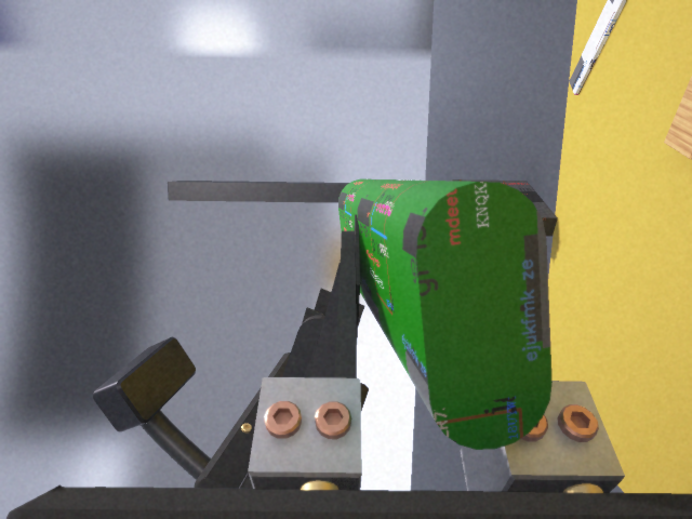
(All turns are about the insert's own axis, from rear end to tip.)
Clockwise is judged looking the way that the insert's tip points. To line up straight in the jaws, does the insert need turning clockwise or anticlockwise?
clockwise
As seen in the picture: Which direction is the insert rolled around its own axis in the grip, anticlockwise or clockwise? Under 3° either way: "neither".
anticlockwise
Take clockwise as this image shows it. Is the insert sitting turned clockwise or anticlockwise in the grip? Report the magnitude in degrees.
anticlockwise, 8°
